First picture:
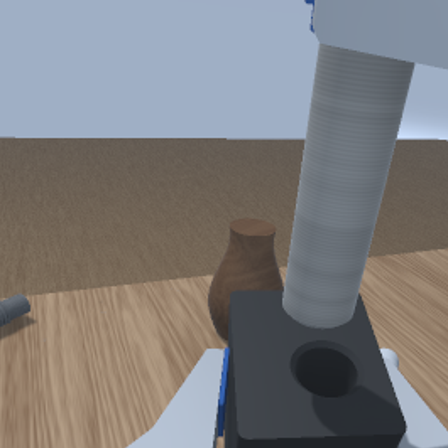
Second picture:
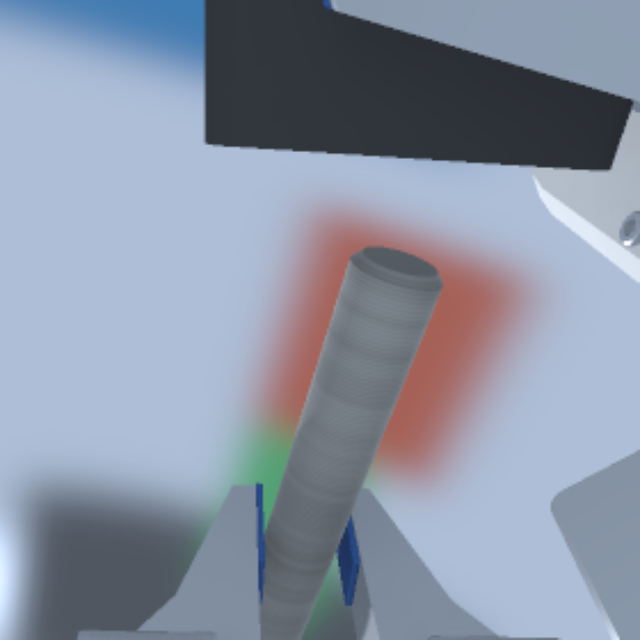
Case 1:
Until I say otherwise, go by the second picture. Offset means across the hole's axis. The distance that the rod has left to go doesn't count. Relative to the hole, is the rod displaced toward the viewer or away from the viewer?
Away from the viewer
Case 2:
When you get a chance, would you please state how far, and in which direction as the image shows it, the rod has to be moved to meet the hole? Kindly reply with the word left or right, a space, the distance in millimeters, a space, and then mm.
right 0.9 mm
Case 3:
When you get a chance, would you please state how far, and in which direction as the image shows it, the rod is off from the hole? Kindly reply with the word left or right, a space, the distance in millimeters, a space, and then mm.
left 0.9 mm
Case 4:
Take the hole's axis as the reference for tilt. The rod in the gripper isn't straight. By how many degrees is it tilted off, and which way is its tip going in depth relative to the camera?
3°, tip away from the camera
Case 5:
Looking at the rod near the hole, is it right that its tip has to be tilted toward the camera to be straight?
Yes
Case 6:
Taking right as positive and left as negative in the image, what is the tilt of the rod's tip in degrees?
10°
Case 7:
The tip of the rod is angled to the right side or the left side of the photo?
It is angled to the right side.
